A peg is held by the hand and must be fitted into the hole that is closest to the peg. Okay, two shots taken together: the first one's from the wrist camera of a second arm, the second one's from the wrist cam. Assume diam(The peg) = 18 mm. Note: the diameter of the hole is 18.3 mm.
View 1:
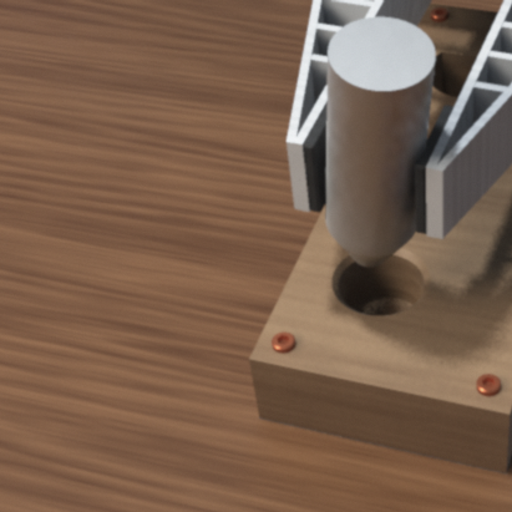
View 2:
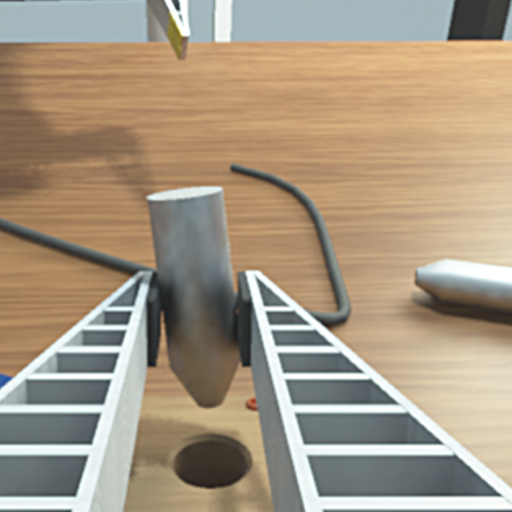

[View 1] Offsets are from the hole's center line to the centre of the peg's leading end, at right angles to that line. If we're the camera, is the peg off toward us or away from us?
toward us
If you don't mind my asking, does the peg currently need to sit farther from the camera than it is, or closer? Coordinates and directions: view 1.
farther
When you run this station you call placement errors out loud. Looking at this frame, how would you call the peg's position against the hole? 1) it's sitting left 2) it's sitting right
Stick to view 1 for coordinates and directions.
1
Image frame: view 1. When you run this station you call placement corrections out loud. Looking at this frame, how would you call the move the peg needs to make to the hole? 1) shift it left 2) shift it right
2
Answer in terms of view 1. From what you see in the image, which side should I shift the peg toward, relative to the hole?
The right
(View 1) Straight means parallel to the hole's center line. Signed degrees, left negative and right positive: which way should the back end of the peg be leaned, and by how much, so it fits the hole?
-5°
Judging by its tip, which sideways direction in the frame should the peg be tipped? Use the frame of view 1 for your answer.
Right
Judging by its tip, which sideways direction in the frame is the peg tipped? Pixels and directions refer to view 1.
Left
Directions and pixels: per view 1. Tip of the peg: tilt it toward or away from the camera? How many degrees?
Toward, 7°
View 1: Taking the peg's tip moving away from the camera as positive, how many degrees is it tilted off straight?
7°
